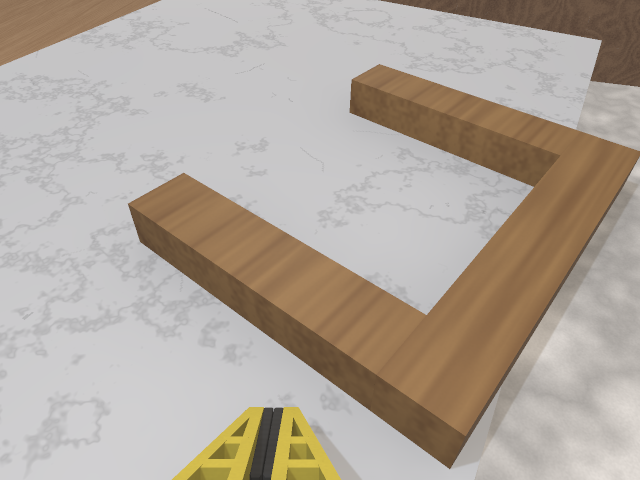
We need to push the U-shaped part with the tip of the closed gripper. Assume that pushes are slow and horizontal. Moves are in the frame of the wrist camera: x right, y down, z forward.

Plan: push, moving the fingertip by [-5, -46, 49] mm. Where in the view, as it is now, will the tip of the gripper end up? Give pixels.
[271, 242]

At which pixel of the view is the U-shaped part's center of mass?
[436, 211]

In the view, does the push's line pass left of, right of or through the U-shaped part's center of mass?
Left of it

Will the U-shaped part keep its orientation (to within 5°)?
No
